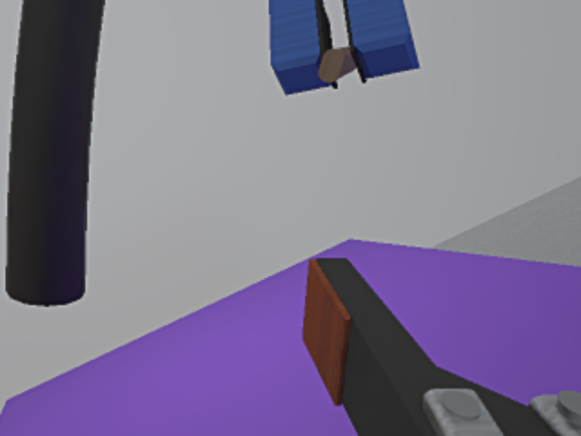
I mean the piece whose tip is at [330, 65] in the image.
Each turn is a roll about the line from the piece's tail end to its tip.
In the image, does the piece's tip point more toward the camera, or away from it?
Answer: toward
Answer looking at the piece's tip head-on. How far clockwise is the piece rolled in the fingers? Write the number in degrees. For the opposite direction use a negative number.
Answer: 30
